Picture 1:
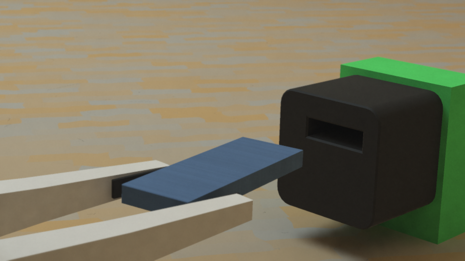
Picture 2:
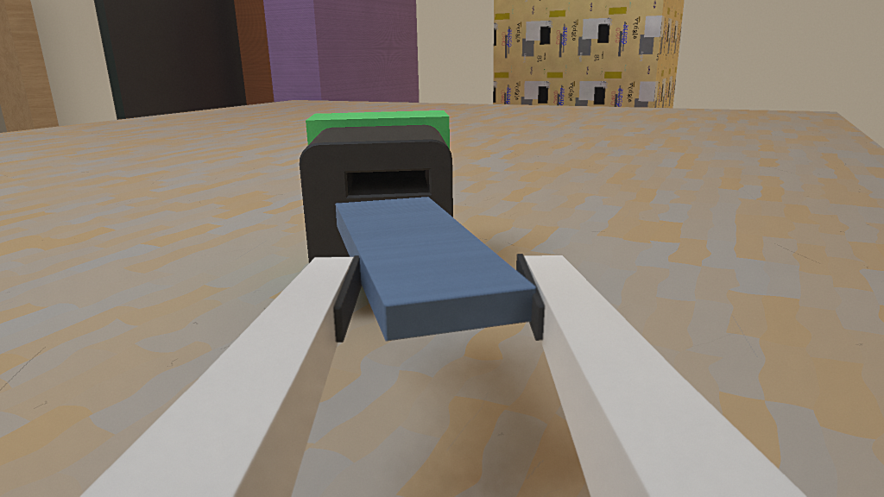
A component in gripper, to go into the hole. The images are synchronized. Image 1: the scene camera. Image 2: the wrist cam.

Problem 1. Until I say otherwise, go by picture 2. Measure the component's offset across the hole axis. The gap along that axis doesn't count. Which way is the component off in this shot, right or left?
It's off to the left.
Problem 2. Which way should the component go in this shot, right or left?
It should go right.
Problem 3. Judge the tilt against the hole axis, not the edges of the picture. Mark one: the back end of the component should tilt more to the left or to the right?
left
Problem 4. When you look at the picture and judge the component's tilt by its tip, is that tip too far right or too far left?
The tip is too far left.
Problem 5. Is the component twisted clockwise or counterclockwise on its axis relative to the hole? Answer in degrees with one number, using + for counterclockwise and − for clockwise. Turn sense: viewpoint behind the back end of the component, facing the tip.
-1
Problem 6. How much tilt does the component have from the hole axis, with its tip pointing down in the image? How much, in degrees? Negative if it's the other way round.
1
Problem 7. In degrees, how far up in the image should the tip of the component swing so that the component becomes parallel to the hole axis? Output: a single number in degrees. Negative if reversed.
1
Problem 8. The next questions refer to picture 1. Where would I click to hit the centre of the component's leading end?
(272, 151)
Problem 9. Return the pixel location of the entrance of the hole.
(333, 134)
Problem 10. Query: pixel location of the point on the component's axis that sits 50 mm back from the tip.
(188, 187)
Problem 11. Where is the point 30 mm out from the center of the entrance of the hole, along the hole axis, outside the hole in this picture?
(279, 149)
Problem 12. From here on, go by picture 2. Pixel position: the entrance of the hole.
(388, 183)
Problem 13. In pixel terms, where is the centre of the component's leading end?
(383, 211)
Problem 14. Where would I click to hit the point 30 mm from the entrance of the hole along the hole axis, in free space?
(387, 207)
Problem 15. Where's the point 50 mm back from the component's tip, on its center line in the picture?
(433, 276)
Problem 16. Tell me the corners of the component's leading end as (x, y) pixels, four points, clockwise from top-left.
(335, 203), (428, 196), (428, 218), (336, 225)
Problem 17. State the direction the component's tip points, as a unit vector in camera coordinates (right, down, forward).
[-0.28, -0.29, 0.92]
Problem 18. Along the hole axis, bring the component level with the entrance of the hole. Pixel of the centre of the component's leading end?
(384, 184)
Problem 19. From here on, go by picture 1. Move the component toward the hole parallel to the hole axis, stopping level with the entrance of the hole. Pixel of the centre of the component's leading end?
(331, 134)
